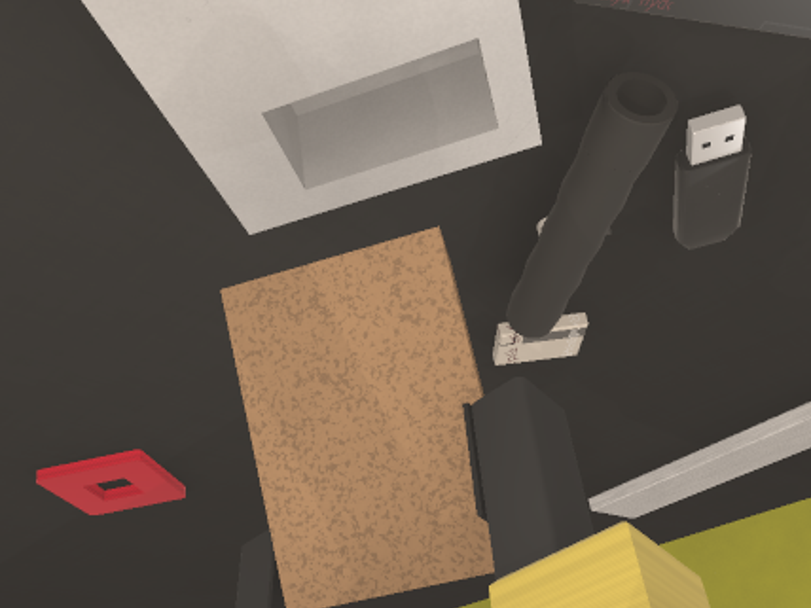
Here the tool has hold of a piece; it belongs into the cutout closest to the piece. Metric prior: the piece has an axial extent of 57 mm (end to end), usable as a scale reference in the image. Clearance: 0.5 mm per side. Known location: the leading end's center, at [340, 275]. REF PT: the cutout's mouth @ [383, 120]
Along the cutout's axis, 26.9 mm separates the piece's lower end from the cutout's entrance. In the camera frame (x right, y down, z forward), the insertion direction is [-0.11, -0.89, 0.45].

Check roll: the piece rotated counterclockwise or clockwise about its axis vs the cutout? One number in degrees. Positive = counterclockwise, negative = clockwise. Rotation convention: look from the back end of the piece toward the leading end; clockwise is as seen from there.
-3.1

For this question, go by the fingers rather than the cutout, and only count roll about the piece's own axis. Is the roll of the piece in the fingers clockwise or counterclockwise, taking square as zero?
clockwise

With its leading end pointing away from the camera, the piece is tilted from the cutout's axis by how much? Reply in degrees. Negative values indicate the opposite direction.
-18.3

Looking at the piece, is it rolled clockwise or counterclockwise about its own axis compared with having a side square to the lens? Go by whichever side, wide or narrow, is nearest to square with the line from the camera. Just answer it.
counterclockwise

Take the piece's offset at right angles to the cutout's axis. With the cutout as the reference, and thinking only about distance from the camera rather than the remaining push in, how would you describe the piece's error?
Further from the camera than the target

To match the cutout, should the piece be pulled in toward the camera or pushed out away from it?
Pulled in

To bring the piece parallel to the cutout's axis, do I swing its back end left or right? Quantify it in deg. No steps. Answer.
left, 4.5 degrees

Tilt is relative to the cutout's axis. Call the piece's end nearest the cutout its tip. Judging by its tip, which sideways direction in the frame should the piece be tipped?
Right
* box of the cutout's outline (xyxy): [261, 37, 498, 190]
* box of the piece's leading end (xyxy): [220, 226, 450, 315]
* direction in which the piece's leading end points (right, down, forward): [-0.22, -0.97, 0.15]
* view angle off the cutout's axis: 44.8 degrees
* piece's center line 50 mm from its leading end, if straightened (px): [374, 537]
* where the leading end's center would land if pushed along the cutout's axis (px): [326, 163]
